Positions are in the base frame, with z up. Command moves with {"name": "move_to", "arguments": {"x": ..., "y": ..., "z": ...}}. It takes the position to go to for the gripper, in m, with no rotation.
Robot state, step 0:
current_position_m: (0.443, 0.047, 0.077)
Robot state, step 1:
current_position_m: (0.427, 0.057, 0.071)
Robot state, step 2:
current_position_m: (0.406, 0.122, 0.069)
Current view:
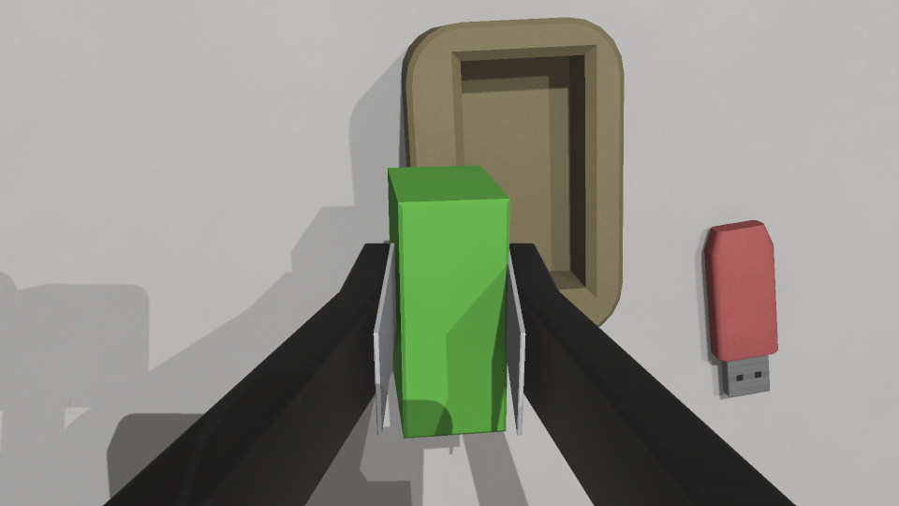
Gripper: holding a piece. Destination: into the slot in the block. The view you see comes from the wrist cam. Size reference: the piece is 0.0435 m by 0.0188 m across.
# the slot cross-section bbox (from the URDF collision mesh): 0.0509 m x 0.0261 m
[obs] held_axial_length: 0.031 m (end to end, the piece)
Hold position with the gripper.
{"name": "move_to", "arguments": {"x": 0.406, "y": 0.122, "z": 0.069}}
